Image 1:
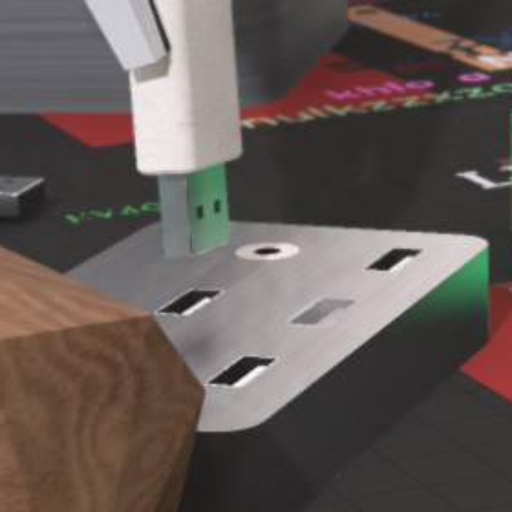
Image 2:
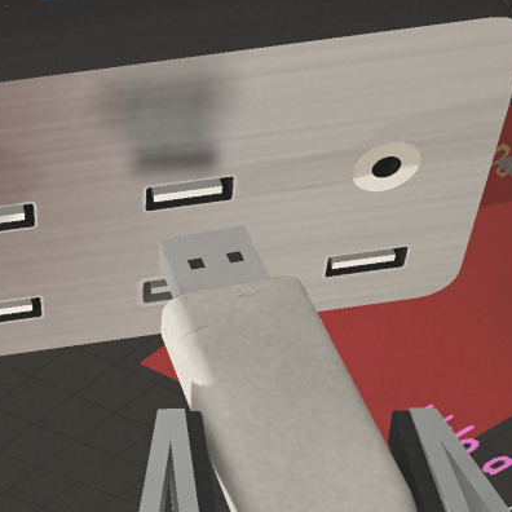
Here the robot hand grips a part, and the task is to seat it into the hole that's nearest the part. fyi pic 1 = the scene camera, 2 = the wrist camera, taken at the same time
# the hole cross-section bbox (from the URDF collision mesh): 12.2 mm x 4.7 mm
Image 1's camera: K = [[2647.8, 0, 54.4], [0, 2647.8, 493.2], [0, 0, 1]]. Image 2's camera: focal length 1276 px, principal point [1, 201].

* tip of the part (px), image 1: [197, 249]
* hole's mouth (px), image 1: [189, 302]
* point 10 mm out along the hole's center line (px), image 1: [186, 233]
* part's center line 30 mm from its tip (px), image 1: [180, 34]
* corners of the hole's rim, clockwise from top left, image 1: [156, 312], [192, 289], [222, 291], [187, 315]
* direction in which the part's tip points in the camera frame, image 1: [0.09, 0.97, 0.24]
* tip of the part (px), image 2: [201, 243]
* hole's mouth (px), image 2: [189, 193]
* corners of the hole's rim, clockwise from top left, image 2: [146, 187], [234, 175], [231, 199], [145, 211]
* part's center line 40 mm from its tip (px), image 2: [311, 484]
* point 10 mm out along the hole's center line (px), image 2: [205, 247]
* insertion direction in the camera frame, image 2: [-0.12, -0.72, 0.69]
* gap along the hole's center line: 8 mm
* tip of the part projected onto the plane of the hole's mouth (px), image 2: [188, 201]
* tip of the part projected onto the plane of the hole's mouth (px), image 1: [200, 302]
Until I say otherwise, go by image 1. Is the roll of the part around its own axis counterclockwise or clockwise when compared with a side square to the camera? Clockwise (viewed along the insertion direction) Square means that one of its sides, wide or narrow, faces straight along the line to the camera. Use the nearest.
clockwise
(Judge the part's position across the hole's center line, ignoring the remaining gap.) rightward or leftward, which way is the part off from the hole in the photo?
rightward
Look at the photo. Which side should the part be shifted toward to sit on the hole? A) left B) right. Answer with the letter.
A
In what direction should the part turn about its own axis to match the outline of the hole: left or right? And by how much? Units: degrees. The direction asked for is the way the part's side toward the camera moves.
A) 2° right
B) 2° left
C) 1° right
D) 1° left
A
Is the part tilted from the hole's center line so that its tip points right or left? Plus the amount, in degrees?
right, 1°
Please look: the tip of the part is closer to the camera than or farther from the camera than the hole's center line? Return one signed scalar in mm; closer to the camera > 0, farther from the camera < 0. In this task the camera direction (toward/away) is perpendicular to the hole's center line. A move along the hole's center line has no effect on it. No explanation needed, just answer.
1
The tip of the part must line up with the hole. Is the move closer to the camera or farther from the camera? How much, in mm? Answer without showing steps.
farther, 1 mm
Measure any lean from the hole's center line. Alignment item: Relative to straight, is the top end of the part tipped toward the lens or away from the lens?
The top end is tipped 6° away from the lens.
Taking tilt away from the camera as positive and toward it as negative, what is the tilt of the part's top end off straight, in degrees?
+6°
